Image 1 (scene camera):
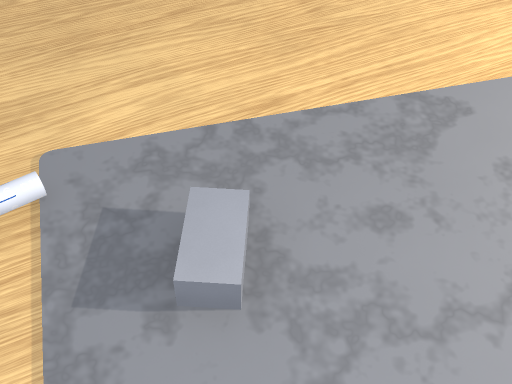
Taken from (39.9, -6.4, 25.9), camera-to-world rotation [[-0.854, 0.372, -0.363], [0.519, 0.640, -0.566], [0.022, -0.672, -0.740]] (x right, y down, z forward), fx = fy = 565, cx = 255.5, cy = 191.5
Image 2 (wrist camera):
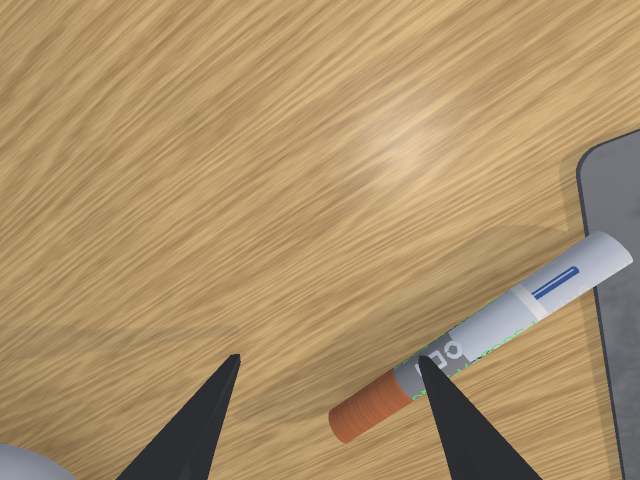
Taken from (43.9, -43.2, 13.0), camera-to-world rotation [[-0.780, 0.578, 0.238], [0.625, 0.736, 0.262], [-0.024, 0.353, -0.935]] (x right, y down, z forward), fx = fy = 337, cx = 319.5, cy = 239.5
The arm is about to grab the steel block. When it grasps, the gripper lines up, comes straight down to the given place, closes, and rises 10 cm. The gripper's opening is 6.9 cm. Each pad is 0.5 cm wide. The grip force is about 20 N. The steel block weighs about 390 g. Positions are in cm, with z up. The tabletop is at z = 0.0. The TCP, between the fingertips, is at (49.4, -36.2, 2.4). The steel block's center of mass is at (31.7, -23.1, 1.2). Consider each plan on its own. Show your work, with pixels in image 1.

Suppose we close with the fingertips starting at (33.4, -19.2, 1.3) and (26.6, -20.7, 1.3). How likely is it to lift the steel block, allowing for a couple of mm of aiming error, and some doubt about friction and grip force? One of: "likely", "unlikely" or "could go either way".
Open fingertips: (221, 311) and (317, 236)
Their height above the table: 1.3 cm
Way in: clear.
The fingers overlap it by 1.1 cm from their tips.
They only catch its edge, so the first finger pushes it aside.
Answer: unlikely

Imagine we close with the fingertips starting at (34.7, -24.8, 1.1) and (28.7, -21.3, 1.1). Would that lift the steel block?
Open fingertips: (152, 246) and (279, 246)
Their height above the table: 1.1 cm
Way in: clear.
The fingers overlap it by 1.3 cm from their tips.
Width at the pads: 3.3 cm
Once gripped, the pads press on it about 5° from head-on.
Weight: about 390 g
Center of mass: (214, 245), 0.1 cm horizontally from the middle of where it's gripped
The pads can hold that.
Answer: Yes.

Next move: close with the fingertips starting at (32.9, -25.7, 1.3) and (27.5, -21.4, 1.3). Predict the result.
Open fingertips: (174, 221) and (297, 234)
Their height above the table: 1.3 cm
Way in: clear.
The fingers overlap it by 1.1 cm from their tips.
Width at the pads: 3.3 cm
Once gripped, the pads press on it about 5° from head-on.
Weight: about 390 g
Center of mass: (214, 245), 1.3 cm horizontally from the middle of where it's gripped
The pads can hold that.
Answer: It's held firmly, and lifts cleanly.

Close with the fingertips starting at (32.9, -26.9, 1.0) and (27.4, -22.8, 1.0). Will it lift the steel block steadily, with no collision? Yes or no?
Open fingertips: (164, 209) and (284, 219)
Their height above the table: 1.0 cm
Way in: clear.
The fingers overlap it by 1.4 cm from their tips.
Width at the pads: 3.3 cm
Once gripped, the pads press on it head-on.
Weight: about 390 g
Center of mass: (214, 245), 2.4 cm horizontally from the middle of where it's gripped
The pads can hold that.
Answer: Yes

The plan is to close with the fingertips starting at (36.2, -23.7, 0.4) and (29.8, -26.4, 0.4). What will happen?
Open fingertips: (135, 281) and (216, 202)
Their height above the table: 0.4 cm
Way in: clear.
The fingers overlap it by 2.0 cm from their tips.
They only catch its edge, so the first finger pushes it aside.
Answer: A finger catches its edge, and pushes it aside.
